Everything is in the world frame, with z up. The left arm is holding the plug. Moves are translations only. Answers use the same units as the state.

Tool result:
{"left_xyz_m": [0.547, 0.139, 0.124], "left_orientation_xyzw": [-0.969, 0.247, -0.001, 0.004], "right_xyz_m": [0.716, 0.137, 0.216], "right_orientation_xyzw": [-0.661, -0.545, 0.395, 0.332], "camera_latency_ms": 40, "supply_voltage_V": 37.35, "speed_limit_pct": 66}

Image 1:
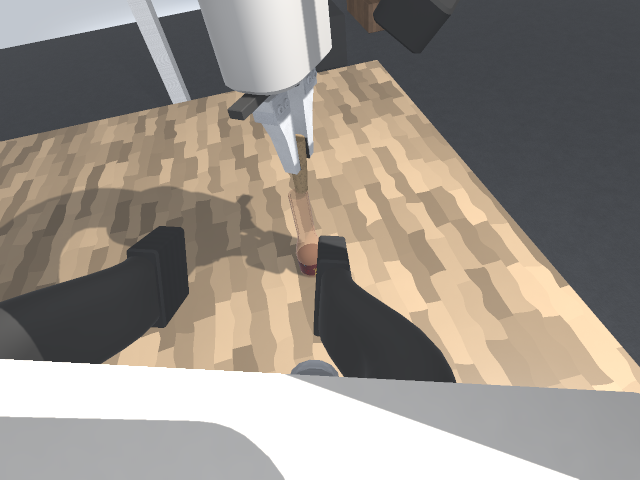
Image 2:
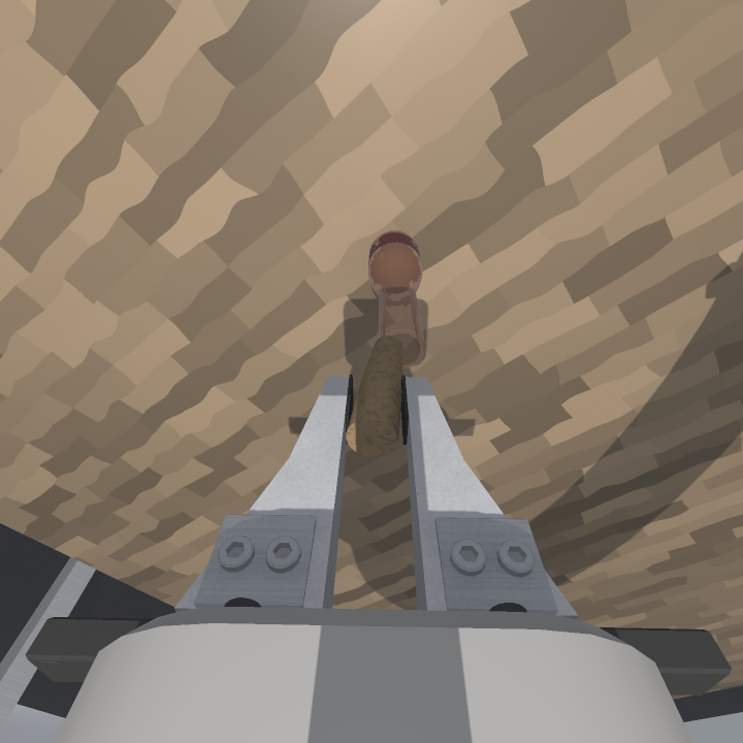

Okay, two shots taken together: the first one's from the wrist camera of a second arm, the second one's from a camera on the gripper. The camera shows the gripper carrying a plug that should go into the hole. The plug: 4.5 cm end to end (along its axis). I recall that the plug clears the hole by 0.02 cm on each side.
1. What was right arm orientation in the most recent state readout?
[-0.661, -0.545, 0.395, 0.332]
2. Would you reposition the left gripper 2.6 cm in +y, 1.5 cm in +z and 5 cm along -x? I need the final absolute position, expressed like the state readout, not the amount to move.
[0.497, 0.165, 0.139]
